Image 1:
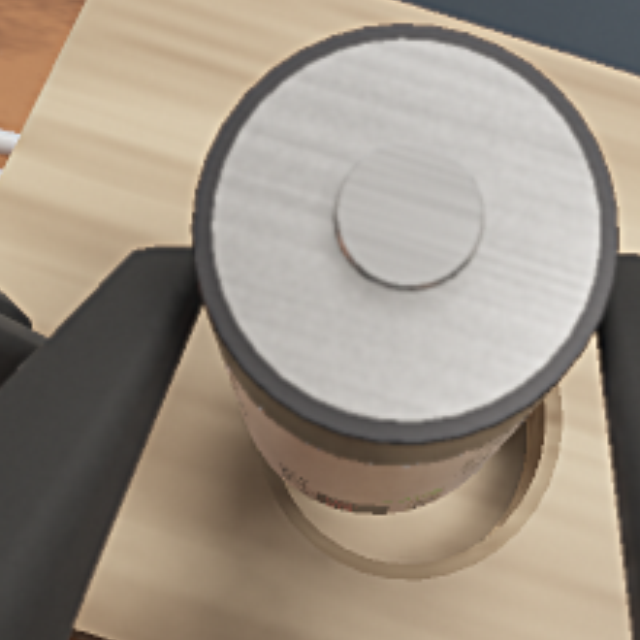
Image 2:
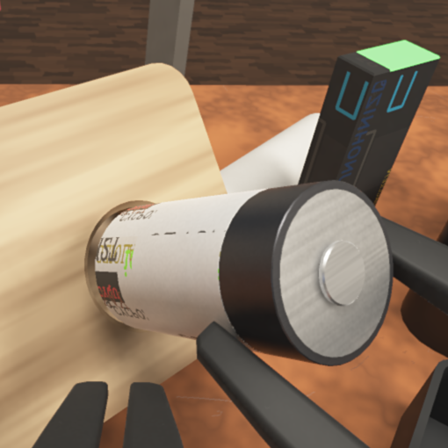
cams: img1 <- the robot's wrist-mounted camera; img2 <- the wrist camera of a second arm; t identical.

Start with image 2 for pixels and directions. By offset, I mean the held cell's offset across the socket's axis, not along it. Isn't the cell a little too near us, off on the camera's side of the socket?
Yes
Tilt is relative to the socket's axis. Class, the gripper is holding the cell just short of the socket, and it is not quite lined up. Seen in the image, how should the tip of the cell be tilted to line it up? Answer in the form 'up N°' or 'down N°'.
down 2°
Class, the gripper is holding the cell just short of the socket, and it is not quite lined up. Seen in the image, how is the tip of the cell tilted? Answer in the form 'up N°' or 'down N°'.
up 2°
